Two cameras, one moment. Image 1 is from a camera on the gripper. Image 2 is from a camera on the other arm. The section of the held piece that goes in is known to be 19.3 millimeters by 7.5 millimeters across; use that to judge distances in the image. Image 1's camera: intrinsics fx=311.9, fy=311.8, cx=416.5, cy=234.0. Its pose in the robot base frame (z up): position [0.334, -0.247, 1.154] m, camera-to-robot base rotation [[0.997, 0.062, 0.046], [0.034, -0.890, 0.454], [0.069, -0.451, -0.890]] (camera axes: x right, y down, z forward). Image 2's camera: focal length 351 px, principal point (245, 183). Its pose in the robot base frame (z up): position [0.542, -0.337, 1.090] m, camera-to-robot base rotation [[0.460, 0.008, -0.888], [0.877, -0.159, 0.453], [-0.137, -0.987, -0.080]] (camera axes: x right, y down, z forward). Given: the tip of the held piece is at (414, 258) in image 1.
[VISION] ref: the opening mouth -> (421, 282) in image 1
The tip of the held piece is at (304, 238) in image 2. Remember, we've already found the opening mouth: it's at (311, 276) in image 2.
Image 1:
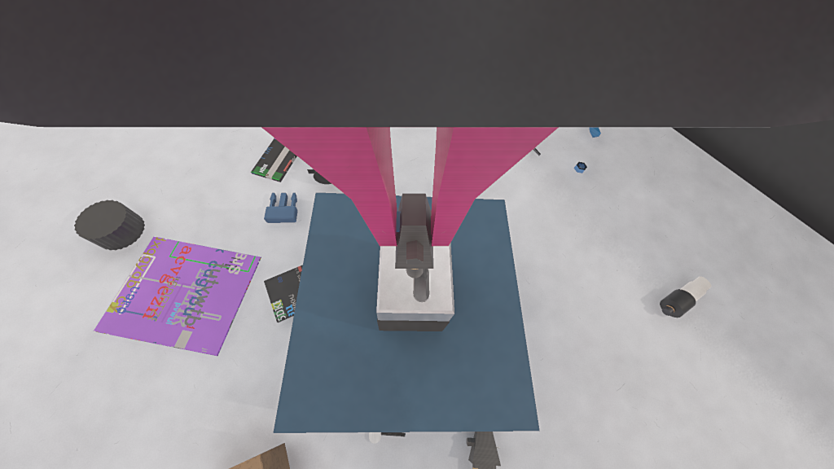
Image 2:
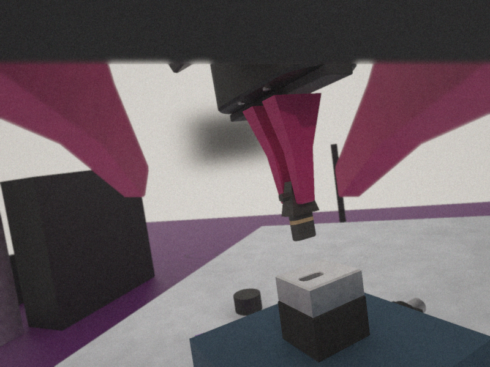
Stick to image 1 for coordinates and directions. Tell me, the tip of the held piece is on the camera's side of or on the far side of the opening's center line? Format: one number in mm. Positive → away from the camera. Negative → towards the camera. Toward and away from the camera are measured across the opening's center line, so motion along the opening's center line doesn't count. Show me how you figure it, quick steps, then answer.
Image 1: lower end at (414, 258), opening at (421, 282)
Image 2: lower end at (304, 238), opening at (311, 276)
Let g be the gap along the axis, d the offset away from image 1's camera, and s the offset to the right in image 1
s ≈ -5.7 mm
In image 1 it looks 9.4 mm out along the axis: 0.32 g + 0.95 d + 0.05 s = 9.4
In image 2 it looks 26.5 mm out along the axis: 0.94 g + 0.16 d - 0.31 s = 26.5
Solving: g = 26.1 mm, d = 1.4 mm
Answer: +1.4
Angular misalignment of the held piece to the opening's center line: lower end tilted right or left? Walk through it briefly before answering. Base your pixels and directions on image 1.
Lower end at (414, 258)
30 mm back along its center line: (414, 226)
If it were straight, that would be at (420, 226)
The difference has a component of 5.6 px left
At about 2.79 px/mm, that's 5.6 / 2.79 = 2.0 mm
Its tail end leans asin(2.0 / 30) = 4° that way, so its lower end points right
Answer: right
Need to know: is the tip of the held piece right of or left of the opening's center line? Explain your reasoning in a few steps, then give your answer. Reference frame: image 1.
Lower end at (414, 258), opening at (421, 282)
Gap along the axis ≈ 26.2 mm
Pushed straight in, it lands at (411, 277)
Its miss has a component of 11.1 px left
Scale that way ≈ 1.93 px/mm
Offset = 11.1 / 1.93 = 5.8 mm
Answer: left
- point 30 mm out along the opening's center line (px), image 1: (427, 260)
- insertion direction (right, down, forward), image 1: [-0.07, 0.45, 0.89]
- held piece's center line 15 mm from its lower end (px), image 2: (301, 217)
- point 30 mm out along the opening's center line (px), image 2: (306, 234)
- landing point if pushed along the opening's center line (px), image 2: (309, 273)
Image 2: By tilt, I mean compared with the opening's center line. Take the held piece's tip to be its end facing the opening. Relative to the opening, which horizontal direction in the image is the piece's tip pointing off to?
Right
